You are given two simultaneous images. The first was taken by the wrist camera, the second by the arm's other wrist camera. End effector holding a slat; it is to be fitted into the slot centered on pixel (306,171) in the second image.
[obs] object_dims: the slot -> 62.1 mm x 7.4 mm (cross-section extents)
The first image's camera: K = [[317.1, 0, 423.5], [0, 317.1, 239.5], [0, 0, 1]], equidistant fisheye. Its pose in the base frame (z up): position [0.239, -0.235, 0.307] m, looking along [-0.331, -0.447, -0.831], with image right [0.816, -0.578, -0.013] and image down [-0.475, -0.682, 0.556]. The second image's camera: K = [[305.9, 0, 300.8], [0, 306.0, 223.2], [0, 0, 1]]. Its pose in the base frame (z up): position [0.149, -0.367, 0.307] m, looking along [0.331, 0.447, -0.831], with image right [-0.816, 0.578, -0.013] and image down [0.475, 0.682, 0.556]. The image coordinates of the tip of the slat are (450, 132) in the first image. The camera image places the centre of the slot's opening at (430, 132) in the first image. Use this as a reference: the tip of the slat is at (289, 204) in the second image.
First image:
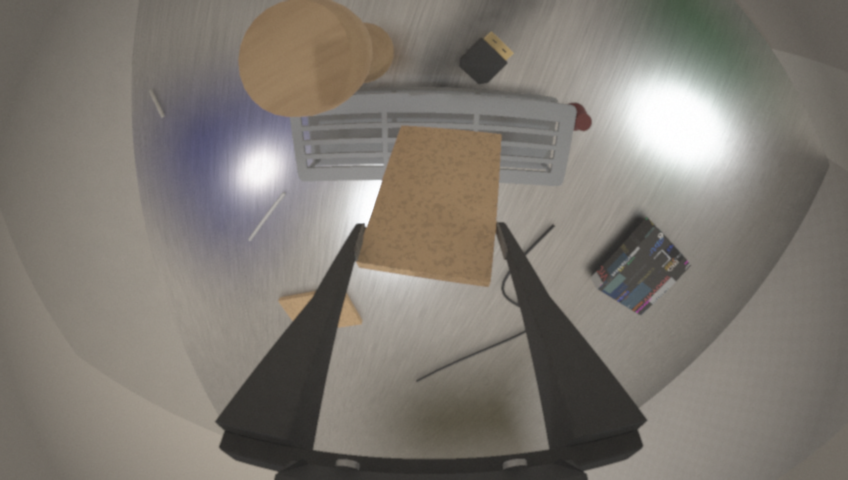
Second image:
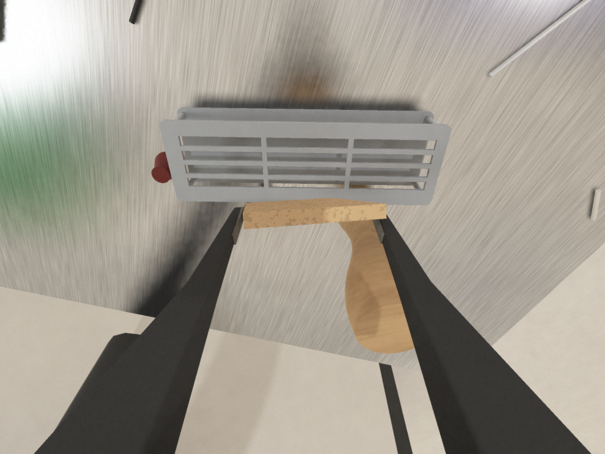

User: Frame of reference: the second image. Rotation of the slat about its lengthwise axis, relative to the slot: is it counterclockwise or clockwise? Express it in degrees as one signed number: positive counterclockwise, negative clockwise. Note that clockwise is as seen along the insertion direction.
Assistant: 2
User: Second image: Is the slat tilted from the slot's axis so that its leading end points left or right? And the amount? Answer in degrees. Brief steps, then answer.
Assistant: Leading end at (289, 204)
50 mm back along its center line: (300, 209)
If it were straight, that would be at (285, 248)
The difference has a component of 13.5 px right
At about 1.75 px/mm, that's 13.5 / 1.75 = 7.7 mm
Its tail end leans asin(7.7 / 50) = 9° that way, so its leading end points left
Answer: Left, 9 deg
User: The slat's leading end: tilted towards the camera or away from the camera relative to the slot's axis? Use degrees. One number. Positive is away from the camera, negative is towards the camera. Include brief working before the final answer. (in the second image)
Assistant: Leading end at (289, 204)
50 mm back along its center line: (300, 209)
If it were straight, that would be at (285, 248)
The difference has a component of 33.2 px towards the camera
At about 1.44 px/mm, that's 33.2 / 1.44 = 23.1 mm
Its tail end leans asin(23.1 / 50) = 28° that way, so its leading end points away from the camera
Answer: 28
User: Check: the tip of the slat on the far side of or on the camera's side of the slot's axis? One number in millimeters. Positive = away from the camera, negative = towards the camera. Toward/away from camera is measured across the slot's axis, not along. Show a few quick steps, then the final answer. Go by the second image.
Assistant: The second image: leading end at (289, 204), slot at (306, 171)
The first image: leading end at (450, 132), slot at (430, 132)
Let g be the gap along the axis, d the offset away from the second image's camera, and s the offset to the right in the second image
s ≈ -11.9 mm
In the second image it looks 23.5 mm out along the axis: 0.41 g + 0.91 d + 0.05 s = 23.5
In the first image it looks -0.1 mm out along the axis: 0.25 g - 0.97 d - 0.07 s = -0.1
Solving: g = 36.0 mm, d = 10.2 mm
Answer: 10.2
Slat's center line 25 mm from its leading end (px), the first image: (444, 161)
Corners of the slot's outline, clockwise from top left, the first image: (387, 127), (473, 129), (472, 139), (387, 137)
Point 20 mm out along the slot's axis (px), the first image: (430, 140)
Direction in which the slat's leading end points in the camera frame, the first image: [0.19, -0.86, 0.47]
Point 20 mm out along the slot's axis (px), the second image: (306, 182)
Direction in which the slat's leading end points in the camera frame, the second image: [-0.16, -0.11, 0.98]
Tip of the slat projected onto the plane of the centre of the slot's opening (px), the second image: (291, 182)
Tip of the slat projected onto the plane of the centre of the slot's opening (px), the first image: (447, 120)
